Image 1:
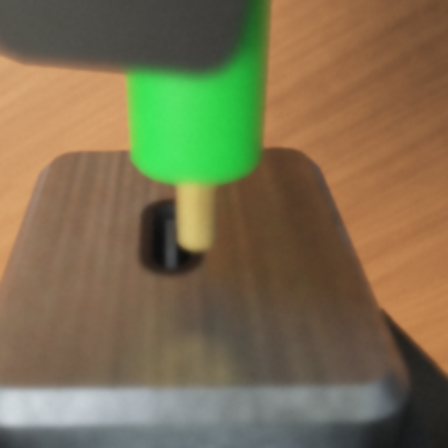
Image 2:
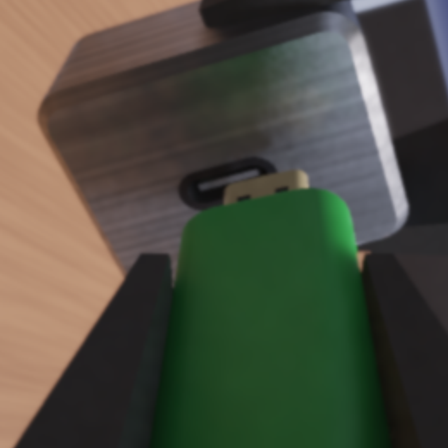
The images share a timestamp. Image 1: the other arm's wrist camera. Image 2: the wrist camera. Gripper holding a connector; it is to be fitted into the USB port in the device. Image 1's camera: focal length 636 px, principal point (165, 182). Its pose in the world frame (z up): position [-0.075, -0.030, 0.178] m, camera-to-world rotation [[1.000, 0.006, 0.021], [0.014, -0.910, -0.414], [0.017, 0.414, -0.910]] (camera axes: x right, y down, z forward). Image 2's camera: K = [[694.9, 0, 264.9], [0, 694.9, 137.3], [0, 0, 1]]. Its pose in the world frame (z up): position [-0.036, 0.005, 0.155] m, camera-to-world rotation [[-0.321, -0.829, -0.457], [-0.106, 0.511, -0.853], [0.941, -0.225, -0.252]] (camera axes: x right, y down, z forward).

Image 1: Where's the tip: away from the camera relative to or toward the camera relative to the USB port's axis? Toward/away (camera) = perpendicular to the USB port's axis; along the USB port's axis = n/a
toward
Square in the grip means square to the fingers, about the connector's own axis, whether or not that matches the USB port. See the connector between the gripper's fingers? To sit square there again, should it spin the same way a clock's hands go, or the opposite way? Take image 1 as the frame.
It should spin the same way as a clock's hands, by 15°.
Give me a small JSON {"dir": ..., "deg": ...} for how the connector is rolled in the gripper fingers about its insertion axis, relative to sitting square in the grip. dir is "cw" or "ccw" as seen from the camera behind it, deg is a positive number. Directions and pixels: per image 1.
{"dir": "ccw", "deg": 15}
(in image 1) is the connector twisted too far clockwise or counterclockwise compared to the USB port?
clockwise
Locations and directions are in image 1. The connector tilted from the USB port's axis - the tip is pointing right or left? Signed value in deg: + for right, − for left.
0
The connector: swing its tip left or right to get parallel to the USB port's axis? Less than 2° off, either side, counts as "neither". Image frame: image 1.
neither
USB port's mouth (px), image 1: (170, 234)
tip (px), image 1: (196, 217)
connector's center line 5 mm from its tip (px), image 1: (196, 156)
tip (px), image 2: (265, 185)
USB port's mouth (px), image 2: (228, 184)
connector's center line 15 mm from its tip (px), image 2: (266, 293)
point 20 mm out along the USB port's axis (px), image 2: (218, 325)
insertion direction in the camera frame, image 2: [0.00, -0.52, 0.85]
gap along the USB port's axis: 4.8 mm
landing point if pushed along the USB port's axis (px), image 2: (265, 158)
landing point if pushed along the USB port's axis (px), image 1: (196, 270)
